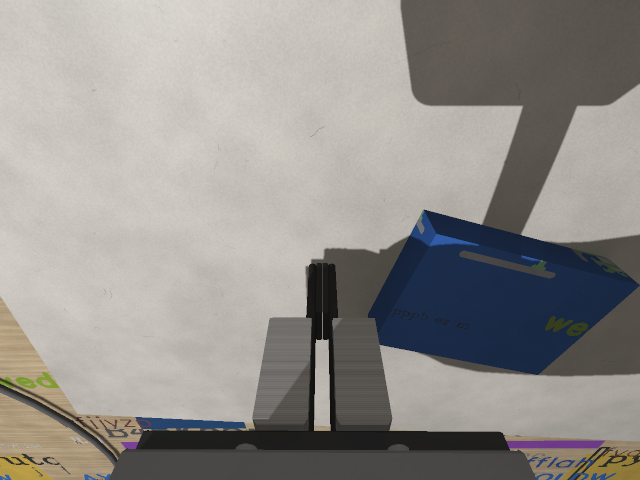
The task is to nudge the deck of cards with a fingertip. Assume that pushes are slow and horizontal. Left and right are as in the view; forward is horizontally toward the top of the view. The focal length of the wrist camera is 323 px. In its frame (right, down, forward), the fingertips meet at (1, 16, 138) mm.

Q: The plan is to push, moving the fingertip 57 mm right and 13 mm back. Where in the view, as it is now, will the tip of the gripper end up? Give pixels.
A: (449, 299)

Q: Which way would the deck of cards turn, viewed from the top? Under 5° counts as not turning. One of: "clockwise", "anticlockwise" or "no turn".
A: no turn
